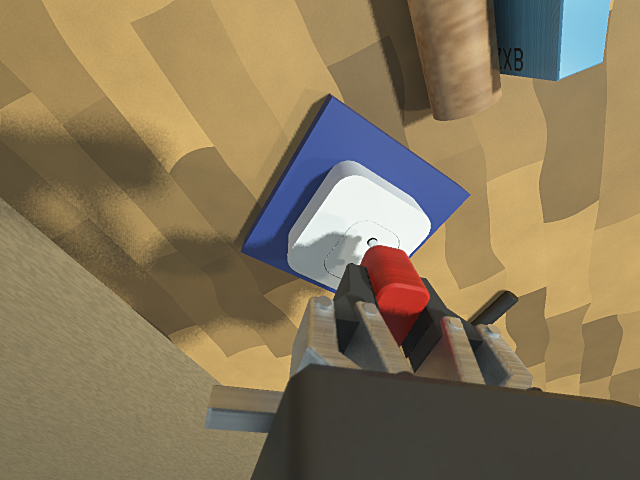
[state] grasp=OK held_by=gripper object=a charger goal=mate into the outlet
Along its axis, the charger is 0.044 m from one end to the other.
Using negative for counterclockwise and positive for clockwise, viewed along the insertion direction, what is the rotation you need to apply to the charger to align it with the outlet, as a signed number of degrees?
+17°
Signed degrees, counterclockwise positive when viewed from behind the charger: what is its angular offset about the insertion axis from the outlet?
+17
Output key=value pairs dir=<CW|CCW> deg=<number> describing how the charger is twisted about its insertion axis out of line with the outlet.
dir=CCW deg=17
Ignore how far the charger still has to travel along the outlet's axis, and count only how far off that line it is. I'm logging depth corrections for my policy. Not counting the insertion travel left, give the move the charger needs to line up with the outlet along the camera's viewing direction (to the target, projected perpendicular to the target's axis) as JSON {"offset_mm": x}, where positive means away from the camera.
{"offset_mm": 4.3}
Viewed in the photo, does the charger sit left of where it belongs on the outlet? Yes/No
No
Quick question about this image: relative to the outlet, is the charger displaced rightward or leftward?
It's displaced rightward.
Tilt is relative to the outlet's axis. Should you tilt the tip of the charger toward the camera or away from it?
toward
